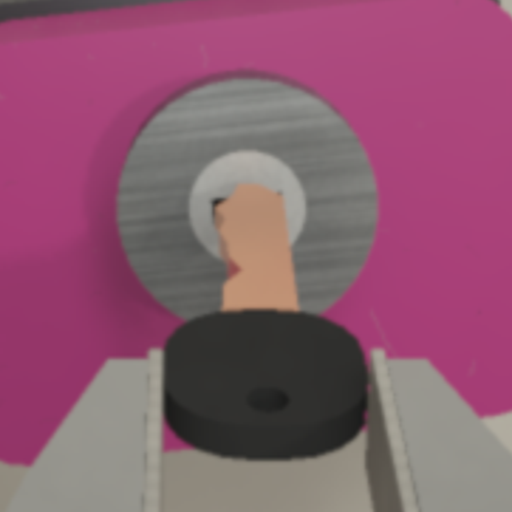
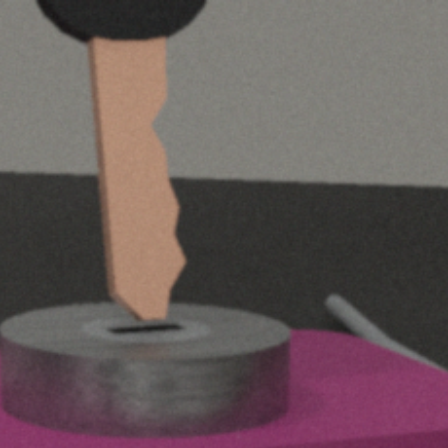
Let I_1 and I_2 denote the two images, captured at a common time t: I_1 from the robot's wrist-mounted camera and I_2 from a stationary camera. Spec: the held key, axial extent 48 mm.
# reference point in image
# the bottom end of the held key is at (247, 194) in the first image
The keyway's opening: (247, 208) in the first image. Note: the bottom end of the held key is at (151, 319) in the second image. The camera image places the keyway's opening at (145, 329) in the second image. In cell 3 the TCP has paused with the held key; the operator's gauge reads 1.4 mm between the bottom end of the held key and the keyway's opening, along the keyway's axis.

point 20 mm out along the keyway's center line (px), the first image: (252, 249)
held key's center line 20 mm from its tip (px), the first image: (255, 280)
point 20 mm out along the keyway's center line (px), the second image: (145, 139)
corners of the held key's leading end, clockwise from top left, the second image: (136, 321), (143, 319), (165, 318), (158, 320)
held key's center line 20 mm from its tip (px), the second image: (134, 128)
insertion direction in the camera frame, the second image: [-0.03, 0.93, 0.36]
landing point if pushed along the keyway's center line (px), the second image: (151, 332)
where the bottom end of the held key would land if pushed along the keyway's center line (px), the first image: (247, 191)
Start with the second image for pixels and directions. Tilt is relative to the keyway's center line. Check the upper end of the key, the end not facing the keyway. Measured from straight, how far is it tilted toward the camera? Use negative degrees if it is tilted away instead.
-14°
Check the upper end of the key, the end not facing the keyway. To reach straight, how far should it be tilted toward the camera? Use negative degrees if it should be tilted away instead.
14°
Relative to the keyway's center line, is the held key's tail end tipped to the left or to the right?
left
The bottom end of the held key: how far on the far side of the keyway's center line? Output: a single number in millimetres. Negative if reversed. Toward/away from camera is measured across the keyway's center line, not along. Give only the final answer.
-1.9
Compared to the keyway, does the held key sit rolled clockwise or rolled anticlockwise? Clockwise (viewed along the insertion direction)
clockwise
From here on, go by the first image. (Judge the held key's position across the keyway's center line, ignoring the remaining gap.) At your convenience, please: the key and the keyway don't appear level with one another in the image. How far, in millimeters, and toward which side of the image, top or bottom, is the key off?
Toward the top, 2.0 mm
